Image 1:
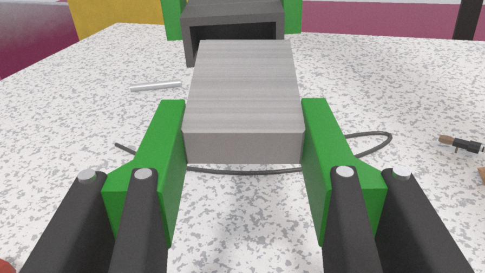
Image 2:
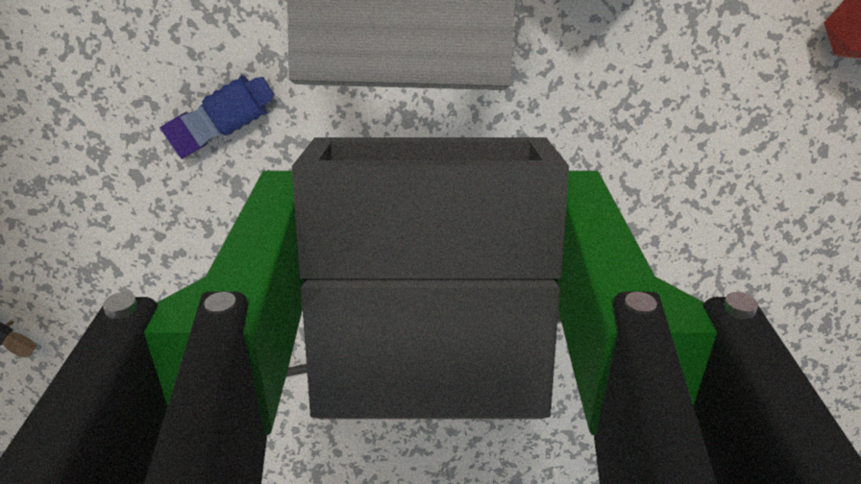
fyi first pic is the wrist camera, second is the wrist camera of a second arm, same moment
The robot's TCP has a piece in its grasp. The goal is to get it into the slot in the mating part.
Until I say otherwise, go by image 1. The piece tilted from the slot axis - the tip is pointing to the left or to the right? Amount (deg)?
right, 1°
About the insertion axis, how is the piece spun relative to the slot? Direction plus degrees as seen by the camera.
CW 3°
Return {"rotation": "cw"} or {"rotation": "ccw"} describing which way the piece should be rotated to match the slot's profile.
{"rotation": "ccw"}
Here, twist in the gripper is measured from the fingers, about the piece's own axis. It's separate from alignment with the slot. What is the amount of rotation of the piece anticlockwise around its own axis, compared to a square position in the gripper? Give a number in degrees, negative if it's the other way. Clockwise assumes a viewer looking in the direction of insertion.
0
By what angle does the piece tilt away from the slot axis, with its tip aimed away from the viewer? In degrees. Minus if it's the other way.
-8
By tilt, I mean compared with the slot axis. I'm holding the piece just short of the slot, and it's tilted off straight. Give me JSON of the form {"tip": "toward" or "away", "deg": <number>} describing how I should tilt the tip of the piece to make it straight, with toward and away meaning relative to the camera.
{"tip": "away", "deg": 8}
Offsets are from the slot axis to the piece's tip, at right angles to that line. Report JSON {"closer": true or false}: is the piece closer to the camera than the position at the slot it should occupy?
{"closer": false}
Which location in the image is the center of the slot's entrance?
(233, 41)
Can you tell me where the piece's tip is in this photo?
(245, 54)
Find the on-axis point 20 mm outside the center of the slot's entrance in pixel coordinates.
(232, 55)
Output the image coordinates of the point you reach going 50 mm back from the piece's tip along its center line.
(243, 117)
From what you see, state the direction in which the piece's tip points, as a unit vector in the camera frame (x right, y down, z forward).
[0.02, -0.66, 0.76]
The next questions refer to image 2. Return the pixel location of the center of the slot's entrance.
(430, 150)
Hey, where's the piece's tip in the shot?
(402, 87)
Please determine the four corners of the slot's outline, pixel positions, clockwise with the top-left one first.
(330, 141), (530, 141), (542, 160), (318, 160)
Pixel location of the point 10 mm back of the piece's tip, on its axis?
(403, 36)
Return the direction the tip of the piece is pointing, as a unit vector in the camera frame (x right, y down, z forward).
[-0.03, 0.98, 0.22]
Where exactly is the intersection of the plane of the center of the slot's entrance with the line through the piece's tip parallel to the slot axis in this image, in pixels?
(403, 147)
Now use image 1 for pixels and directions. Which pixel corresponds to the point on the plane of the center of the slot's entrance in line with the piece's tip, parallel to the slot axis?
(245, 46)
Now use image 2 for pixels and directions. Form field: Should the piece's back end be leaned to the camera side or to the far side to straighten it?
The back end should be leaned 8° to the camera side.
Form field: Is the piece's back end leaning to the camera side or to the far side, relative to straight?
The back end leans 8° to the far side.
